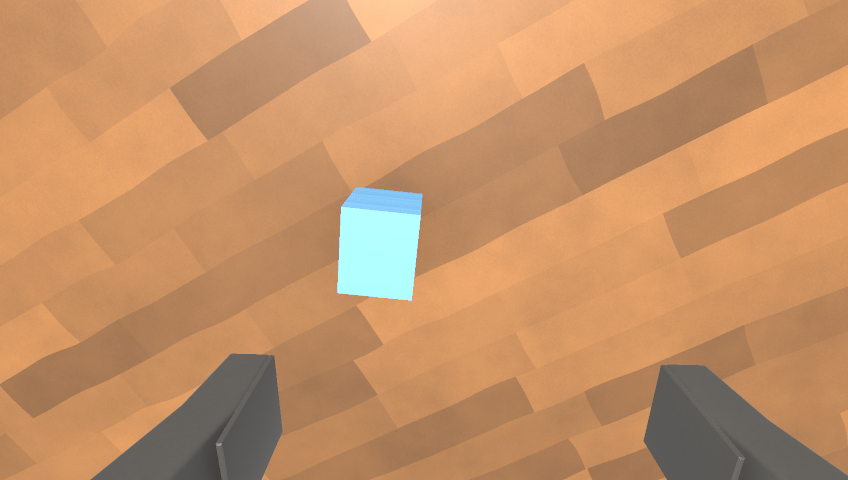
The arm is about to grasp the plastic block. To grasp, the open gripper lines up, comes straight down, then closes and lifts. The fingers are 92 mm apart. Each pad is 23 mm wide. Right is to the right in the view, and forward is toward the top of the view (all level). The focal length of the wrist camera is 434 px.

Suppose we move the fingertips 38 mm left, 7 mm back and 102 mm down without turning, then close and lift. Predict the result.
It's held firmly, and lifts cleanly.

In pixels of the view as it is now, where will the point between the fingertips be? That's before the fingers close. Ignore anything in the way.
[368, 266]

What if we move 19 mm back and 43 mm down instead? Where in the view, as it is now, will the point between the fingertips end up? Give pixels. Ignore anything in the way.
[454, 362]

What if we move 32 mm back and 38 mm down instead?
[453, 402]

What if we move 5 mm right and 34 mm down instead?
[472, 328]

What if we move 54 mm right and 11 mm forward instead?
[693, 363]

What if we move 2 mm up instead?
[464, 403]

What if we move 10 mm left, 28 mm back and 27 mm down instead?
[424, 414]

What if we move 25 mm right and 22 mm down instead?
[542, 349]
